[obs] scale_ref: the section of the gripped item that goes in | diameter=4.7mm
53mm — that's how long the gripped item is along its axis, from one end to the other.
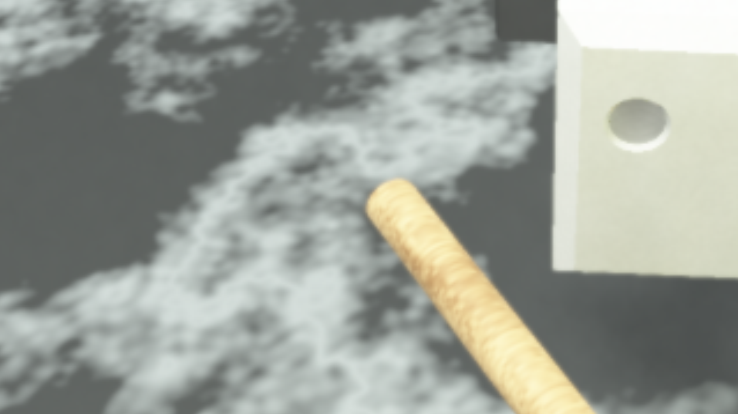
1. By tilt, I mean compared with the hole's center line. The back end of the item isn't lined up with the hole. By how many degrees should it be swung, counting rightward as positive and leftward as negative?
-35°
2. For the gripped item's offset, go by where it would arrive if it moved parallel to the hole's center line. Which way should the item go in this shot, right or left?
It should go right.
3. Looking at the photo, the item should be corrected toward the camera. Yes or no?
No
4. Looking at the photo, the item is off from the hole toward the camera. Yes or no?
Yes
